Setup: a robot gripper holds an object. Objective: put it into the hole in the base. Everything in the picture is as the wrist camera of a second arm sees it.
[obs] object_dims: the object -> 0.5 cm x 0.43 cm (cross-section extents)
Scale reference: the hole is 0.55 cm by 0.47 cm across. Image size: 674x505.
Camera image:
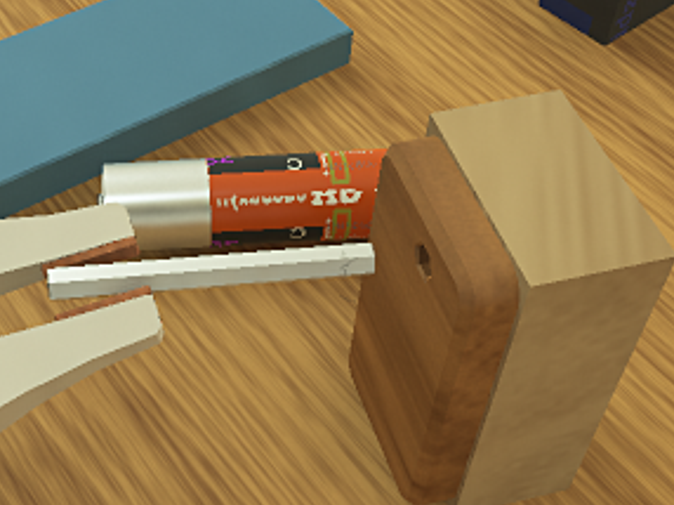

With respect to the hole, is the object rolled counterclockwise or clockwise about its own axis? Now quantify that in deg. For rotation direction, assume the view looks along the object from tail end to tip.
Unclear from this view: somewhere between 11° clockwise and 21° counterclockwise. A closer look or another angle would help.
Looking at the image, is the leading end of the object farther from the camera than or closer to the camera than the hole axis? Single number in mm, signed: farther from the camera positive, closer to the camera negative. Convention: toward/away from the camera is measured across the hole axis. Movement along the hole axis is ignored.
-2
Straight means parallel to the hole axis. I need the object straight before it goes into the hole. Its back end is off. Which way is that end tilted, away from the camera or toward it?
Away from the camera.
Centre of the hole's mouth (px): [422, 261]
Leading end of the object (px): [372, 258]
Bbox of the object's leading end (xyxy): [369, 242, 376, 274]
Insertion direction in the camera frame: [0.97, -0.18, 0.15]
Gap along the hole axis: 8 mm
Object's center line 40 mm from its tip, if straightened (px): [100, 313]
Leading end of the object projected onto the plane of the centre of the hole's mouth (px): [425, 248]
